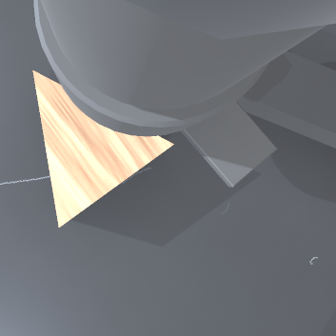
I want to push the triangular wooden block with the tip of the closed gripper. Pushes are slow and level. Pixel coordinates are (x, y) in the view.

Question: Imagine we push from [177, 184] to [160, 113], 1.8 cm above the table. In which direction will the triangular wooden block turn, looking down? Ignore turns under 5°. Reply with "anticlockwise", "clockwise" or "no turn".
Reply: anticlockwise
